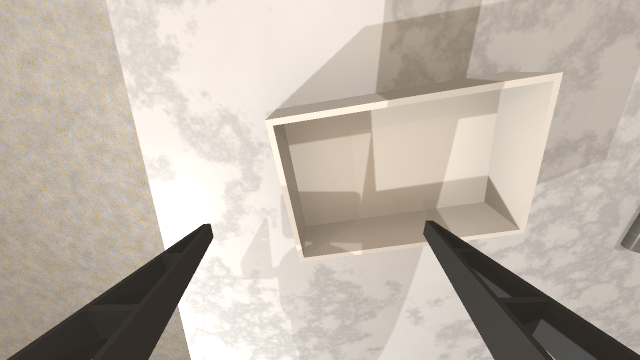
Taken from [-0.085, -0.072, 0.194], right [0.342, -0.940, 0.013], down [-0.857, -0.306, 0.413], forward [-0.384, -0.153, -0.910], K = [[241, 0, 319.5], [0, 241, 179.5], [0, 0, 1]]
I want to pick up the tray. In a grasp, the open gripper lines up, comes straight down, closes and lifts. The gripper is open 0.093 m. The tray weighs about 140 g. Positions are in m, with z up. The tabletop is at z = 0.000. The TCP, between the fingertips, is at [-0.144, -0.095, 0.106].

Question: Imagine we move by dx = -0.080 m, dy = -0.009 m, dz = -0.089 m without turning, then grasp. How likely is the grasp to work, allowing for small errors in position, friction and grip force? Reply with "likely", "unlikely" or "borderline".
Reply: unlikely
